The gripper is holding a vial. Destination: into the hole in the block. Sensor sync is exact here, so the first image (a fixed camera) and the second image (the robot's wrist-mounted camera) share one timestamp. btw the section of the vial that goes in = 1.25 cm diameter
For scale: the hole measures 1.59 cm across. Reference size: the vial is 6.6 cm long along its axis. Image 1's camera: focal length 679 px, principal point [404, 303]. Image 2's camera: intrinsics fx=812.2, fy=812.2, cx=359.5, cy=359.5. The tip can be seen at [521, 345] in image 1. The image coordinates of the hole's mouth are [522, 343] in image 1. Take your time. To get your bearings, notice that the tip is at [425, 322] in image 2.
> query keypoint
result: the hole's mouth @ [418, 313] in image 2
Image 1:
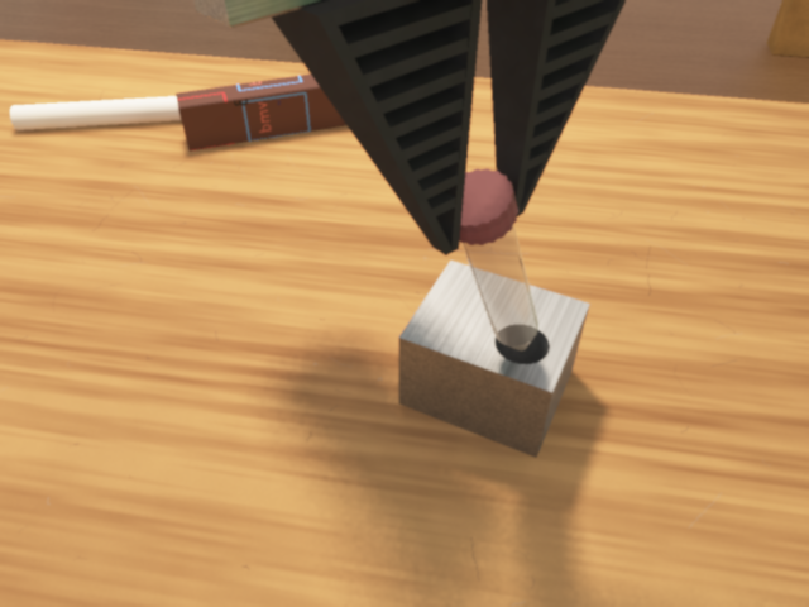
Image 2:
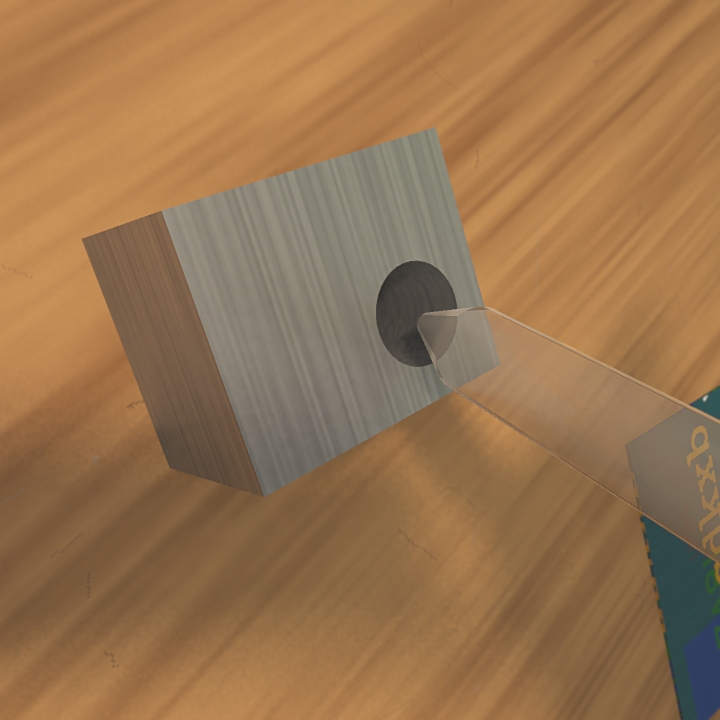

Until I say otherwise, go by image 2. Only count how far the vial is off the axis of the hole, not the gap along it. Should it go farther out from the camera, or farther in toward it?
Farther in toward the camera, 1 mm.
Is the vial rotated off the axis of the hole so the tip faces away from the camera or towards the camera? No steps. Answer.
Away
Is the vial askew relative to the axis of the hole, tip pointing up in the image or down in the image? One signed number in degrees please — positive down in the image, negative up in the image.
-20
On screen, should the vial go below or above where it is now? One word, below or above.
above
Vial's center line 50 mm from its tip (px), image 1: [489, 242]
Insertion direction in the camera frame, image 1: [0.00, 0.72, 0.70]
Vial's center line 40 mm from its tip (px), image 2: [633, 441]
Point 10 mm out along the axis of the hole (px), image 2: [464, 311]
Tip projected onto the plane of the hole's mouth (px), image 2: [422, 322]
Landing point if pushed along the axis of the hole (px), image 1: [521, 347]
